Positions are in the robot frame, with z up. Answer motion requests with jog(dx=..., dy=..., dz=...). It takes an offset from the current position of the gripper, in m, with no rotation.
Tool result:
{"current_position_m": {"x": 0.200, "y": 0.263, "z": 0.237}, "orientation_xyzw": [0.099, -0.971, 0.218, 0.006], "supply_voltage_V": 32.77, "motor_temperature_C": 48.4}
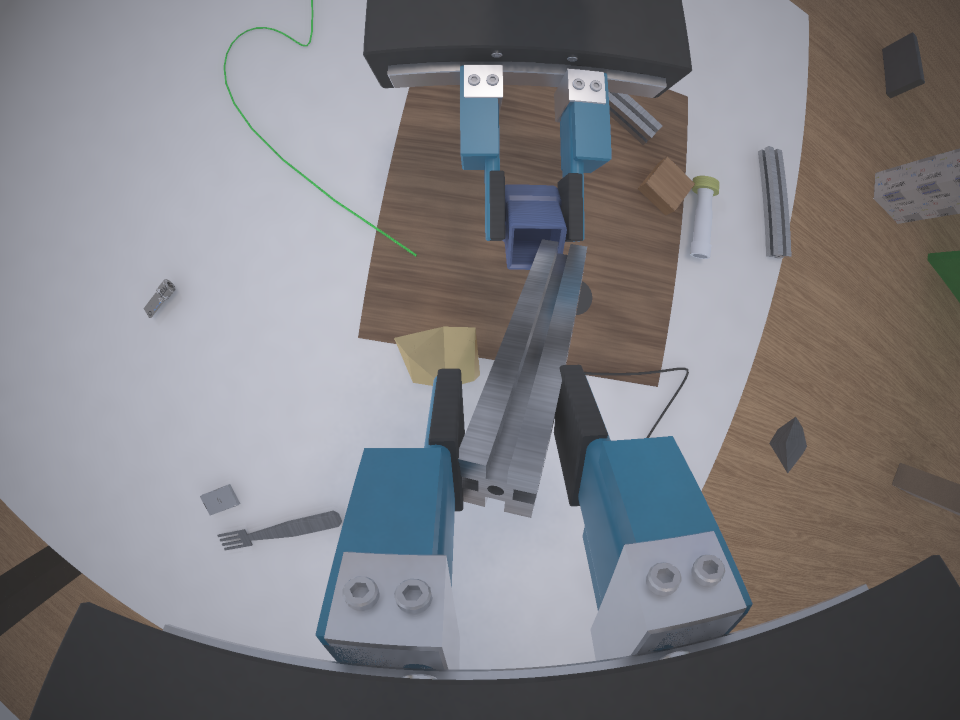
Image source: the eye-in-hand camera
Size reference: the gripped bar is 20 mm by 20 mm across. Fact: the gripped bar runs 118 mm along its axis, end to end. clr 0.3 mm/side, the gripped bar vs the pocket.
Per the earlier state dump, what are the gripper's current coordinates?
{"x": 0.200, "y": 0.263, "z": 0.237}

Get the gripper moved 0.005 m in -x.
jog(dx=-0.005, dy=0.000, dz=0.000)
